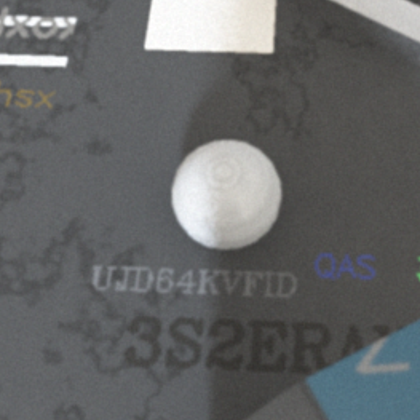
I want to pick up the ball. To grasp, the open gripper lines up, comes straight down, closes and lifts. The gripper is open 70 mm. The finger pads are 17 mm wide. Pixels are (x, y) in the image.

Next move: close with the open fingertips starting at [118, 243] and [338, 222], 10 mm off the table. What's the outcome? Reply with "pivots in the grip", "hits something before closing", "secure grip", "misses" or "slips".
secure grip
